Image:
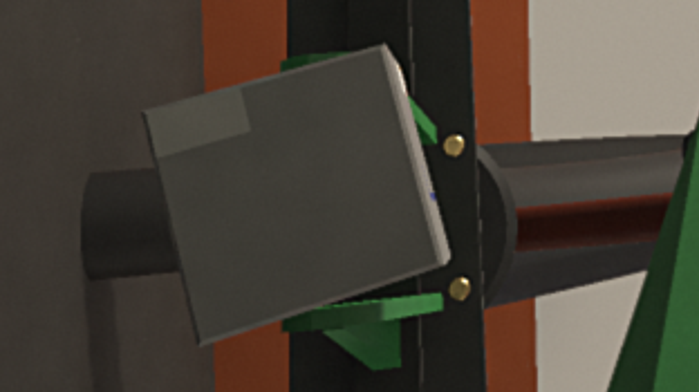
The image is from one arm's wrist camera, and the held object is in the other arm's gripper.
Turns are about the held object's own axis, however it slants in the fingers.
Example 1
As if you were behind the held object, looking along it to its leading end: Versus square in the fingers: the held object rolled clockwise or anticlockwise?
Clockwise
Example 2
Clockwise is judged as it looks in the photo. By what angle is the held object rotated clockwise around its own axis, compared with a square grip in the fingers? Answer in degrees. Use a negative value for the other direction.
-13
